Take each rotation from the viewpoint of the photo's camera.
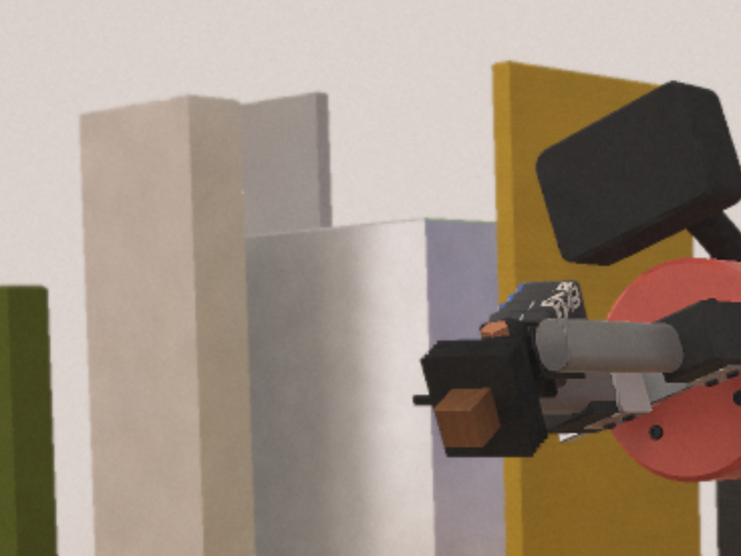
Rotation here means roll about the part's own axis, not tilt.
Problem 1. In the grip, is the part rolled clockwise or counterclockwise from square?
Clockwise
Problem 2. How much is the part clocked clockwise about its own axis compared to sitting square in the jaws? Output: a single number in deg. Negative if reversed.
21
